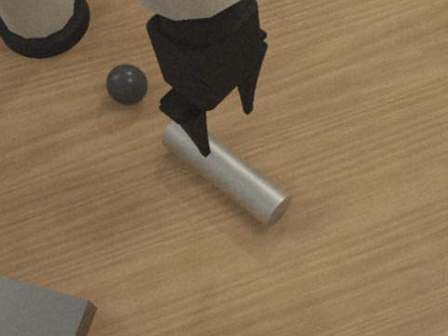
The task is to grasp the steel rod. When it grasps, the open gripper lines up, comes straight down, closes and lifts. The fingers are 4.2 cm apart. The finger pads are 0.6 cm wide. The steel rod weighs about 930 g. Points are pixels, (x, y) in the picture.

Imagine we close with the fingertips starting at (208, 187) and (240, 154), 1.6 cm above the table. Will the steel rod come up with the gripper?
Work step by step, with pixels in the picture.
Way in: clear.
The fingers overlap it by 1.9 cm from their tips.
Width at the pads: 3.4 cm
Once gripped, the pads press on it head-on.
Weight: about 930 g
Center of mass: (226, 170), 0.1 cm horizontally from the middle of where it's gripped
The pads can hold that.
Answer: Yes
